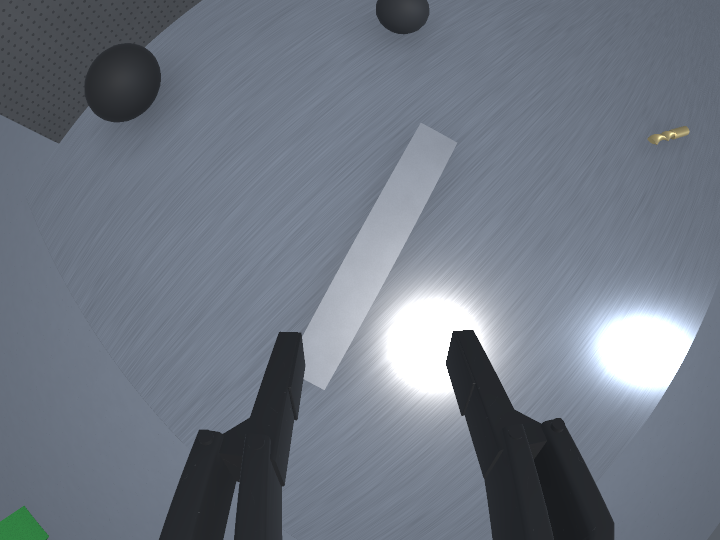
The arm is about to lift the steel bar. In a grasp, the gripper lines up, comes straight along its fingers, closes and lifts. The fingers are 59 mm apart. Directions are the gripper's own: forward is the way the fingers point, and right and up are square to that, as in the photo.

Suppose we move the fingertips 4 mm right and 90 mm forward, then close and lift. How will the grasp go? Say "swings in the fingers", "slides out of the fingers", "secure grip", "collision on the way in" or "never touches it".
slides out of the fingers

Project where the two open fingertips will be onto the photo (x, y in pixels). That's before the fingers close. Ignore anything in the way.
(327, 253) and (420, 253)

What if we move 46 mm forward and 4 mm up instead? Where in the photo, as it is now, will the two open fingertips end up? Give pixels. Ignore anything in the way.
(313, 282) and (428, 282)

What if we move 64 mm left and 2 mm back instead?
(162, 344) and (290, 352)

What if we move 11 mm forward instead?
(306, 332) and (442, 331)
